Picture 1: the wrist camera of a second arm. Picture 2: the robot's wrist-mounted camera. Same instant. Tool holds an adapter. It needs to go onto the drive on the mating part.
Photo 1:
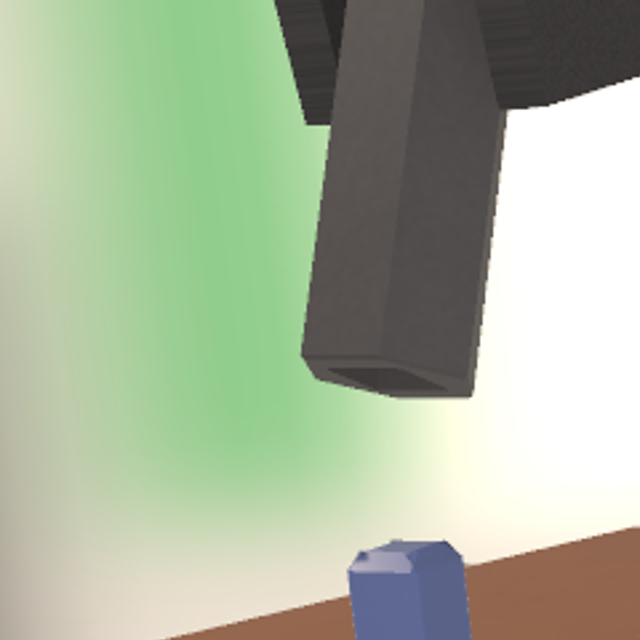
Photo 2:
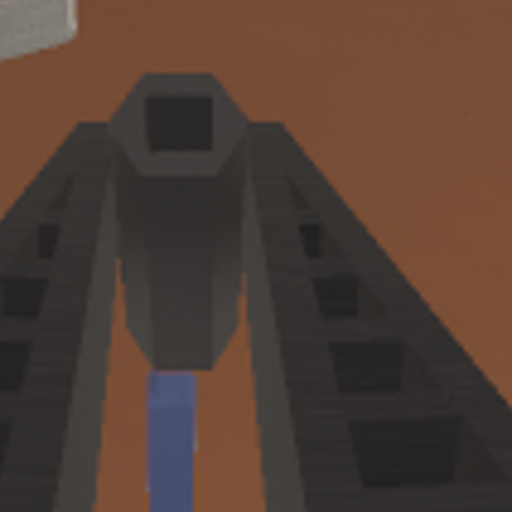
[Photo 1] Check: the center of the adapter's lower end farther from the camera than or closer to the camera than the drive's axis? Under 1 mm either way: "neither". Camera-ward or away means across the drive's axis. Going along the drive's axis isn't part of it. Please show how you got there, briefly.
Photo 1: bottom at [388, 379], drive at [403, 546]
Photo 2: bottom at [182, 328], drive at [170, 383]
Let g be the gap along the axis, d the offset away from photo 1's camera, and s the offset to the right in photo 1
s ≈ 0.3 mm
In photo 1 it looks 12.4 mm out along the axis: 0.98 g + 0.18 d = 12.4
In photo 2 it looks 6.8 mm out along the axis: 0.72 g - 0.56 d - 0.41 s = 6.8
Solving: g = 12.1 mm, d = 3.2 mm
So: farther
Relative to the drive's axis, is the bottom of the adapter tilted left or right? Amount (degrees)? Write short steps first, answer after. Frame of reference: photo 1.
Bottom at [388, 379]
20 mm back along its center line: [421, 119]
If it were straight, that would be at [356, 101]
The difference has a component of 63.7 px right
At about 13.82 px/mm, that's 63.7 / 13.82 = 4.6 mm
Its back end leans asin(4.6 / 20) = 13° that way, so its bottom points left
So: 13 degrees left
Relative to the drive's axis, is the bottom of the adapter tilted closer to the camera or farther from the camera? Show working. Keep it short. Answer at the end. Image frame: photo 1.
If it were straight, the adapter would be seen about 84° from end-on
It's seen about 102° from end-on
Its back end leans 102 - 84 = 18° farther from the camera, so its bottom points closer to the camera
So: closer
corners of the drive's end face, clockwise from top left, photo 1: [353, 552], [395, 538], [452, 539], [411, 554]
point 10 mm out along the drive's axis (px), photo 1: [387, 411]
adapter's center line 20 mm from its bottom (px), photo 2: [180, 248]
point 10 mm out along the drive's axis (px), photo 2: [170, 327]
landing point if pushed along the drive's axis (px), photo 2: [182, 396]
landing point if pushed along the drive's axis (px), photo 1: [406, 538]
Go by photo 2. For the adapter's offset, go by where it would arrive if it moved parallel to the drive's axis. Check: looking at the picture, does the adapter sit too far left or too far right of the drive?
Too far right
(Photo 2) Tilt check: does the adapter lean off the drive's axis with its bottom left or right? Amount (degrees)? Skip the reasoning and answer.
1 degree right
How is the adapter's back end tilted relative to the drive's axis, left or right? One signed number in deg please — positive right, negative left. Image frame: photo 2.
-1
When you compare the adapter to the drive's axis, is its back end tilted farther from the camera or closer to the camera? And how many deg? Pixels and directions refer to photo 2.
22 degrees closer
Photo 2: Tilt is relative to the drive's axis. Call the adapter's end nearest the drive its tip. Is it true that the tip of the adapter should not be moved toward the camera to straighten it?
No
